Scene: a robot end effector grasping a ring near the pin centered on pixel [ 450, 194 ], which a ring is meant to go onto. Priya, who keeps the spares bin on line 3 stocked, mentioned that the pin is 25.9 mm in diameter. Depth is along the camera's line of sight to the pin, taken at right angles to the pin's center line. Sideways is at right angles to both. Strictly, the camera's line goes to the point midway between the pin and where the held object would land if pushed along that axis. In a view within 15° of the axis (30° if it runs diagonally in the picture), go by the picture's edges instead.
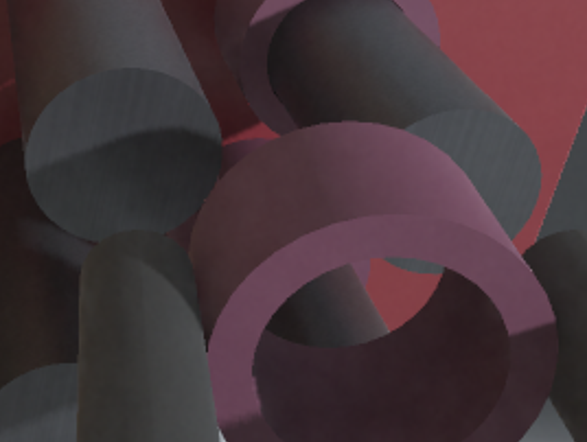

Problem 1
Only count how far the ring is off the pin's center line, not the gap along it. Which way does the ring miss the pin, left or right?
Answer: left
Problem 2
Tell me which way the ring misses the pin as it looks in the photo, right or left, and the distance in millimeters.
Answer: Left, 16.3 millimeters
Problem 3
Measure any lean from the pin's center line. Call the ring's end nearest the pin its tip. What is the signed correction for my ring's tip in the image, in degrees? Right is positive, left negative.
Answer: -4°
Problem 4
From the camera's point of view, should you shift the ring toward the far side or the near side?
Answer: The far side
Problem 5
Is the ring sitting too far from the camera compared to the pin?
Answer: No
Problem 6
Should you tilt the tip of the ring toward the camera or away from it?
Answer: toward
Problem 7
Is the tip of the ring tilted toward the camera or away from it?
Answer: away
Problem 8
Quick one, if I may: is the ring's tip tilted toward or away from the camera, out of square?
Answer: Away
